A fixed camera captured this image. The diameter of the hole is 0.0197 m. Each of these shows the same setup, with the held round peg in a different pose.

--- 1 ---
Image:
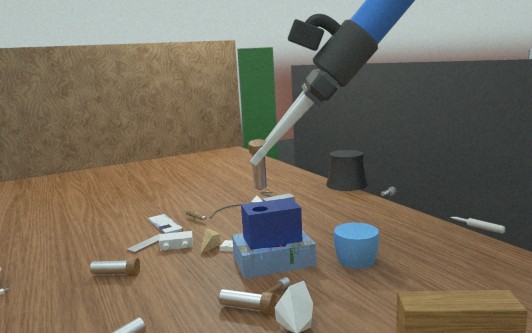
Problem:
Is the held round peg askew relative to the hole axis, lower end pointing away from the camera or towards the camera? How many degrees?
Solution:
Away, 12°
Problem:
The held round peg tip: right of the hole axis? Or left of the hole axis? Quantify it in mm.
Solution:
Right, 2 mm
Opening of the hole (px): (259,209)

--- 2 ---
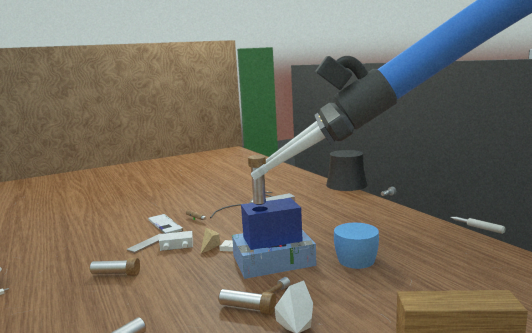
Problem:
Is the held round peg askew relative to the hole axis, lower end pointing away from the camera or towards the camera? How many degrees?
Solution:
0°
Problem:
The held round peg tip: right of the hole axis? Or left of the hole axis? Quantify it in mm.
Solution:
0 mm
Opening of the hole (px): (259,209)

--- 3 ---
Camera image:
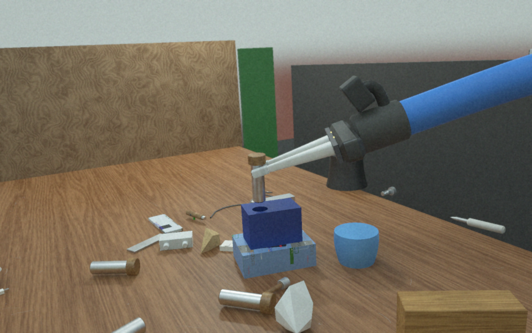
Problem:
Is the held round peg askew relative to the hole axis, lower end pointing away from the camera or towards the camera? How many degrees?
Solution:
Away, 1°
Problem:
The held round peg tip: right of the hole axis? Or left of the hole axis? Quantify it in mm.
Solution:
0 mm
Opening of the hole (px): (259,209)

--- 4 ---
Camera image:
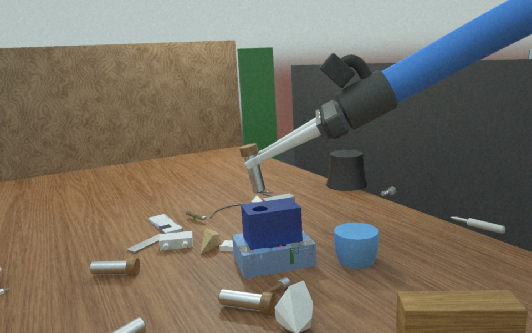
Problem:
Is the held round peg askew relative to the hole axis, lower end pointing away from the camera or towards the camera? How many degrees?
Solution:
Towards, 2°
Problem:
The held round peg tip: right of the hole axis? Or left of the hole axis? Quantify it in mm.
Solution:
Right, 1 mm
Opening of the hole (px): (259,209)

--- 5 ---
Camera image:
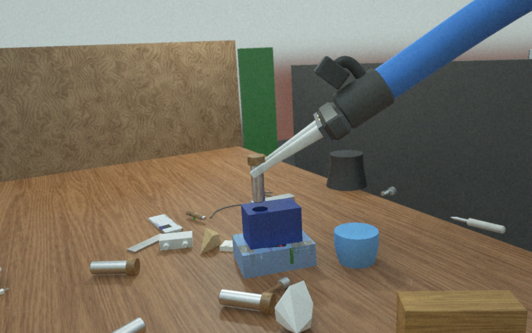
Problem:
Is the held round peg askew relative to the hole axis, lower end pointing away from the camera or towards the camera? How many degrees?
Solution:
0°
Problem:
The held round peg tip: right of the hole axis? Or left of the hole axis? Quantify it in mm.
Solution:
Left, 1 mm
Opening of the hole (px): (259,209)

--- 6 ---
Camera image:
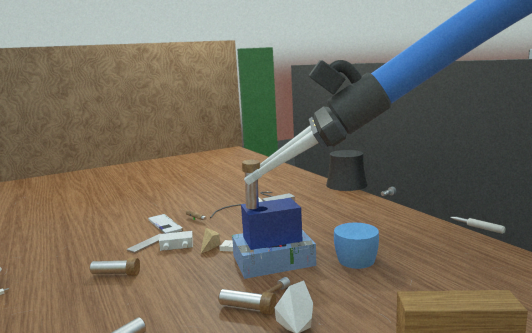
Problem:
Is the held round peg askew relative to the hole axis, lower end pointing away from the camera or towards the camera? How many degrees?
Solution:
Away, 2°
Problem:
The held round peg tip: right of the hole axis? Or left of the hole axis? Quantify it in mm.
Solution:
Left, 9 mm
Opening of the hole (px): (259,209)

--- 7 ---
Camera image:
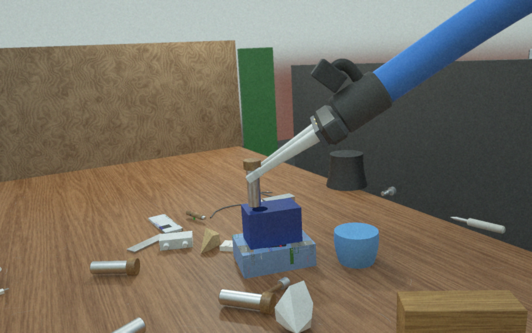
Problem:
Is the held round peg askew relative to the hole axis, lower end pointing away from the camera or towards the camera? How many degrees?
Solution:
0°
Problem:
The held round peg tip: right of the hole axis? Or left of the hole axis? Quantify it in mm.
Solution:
Left, 6 mm
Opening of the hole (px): (259,209)
